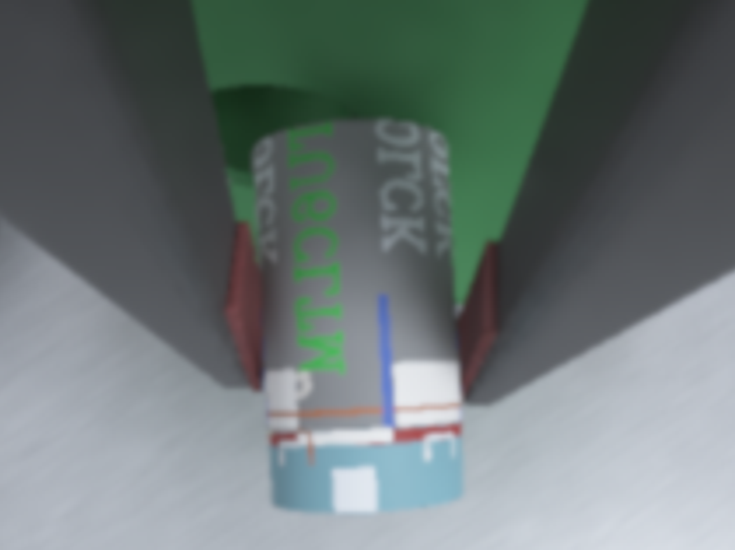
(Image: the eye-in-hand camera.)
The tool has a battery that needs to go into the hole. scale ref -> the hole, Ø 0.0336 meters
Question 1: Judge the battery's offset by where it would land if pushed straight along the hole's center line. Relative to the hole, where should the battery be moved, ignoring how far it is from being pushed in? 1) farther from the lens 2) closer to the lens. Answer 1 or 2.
1
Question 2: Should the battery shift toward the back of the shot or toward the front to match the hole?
Toward the back
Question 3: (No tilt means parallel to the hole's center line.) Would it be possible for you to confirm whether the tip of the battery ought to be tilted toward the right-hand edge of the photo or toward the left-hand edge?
It ought to be tilted toward the right-hand edge.
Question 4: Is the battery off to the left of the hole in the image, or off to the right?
It's off to the right.
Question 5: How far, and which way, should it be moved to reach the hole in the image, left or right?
14.6 mm left
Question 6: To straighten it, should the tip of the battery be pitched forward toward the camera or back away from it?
The tip should be pitched back away from the camera.
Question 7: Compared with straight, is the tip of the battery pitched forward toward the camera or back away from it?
The tip is pitched forward toward the camera.
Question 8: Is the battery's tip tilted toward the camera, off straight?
Yes.
